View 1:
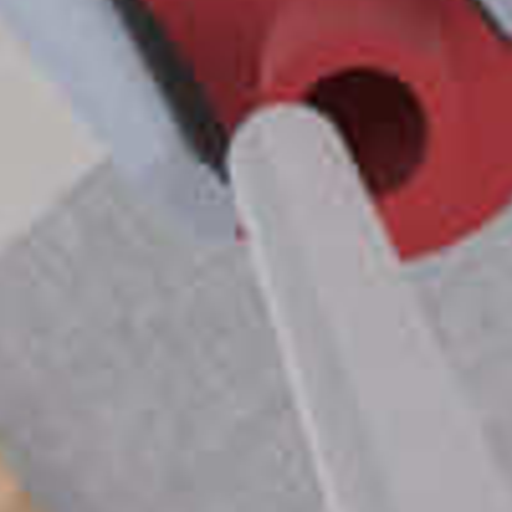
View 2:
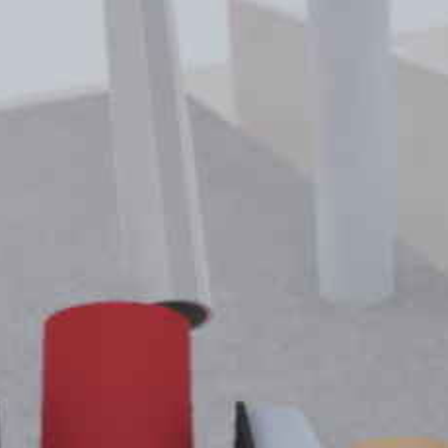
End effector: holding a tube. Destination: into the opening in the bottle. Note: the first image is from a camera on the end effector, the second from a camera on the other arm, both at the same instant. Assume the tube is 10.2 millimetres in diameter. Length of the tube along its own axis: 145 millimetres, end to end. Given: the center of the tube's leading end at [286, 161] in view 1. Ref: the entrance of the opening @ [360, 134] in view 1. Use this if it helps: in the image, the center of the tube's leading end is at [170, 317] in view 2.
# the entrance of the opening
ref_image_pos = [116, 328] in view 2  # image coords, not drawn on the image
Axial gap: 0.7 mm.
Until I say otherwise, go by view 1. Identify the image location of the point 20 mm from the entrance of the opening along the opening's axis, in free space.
[364, 186]
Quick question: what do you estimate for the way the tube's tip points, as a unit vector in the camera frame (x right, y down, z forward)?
[-0.18, -0.30, 0.94]
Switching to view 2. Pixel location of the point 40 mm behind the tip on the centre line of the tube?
[143, 57]
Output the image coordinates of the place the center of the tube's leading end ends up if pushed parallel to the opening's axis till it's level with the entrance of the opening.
[170, 323]
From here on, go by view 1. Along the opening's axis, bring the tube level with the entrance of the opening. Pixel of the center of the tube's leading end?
[286, 159]
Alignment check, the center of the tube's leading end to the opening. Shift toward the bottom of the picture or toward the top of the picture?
up
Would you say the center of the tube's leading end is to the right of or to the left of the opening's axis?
left
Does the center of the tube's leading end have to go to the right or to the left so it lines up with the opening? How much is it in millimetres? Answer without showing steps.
right, 6.5 mm
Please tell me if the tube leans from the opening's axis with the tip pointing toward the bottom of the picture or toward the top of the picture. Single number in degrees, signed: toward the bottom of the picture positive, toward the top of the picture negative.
-1
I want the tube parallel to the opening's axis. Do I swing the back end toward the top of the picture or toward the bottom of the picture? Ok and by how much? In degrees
up, 1°
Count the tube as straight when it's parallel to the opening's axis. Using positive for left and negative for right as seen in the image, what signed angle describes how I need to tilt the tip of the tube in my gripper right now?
-6°
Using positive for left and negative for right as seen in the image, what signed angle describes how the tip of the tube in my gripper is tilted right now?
6°
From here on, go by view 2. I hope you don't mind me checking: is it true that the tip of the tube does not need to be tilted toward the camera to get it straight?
Yes
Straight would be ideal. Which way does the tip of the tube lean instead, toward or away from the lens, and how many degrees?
Toward the lens, 4°
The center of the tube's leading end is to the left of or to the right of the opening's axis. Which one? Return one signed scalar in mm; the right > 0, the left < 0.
6.6
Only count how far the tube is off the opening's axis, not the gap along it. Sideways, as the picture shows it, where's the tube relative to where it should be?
Too far right
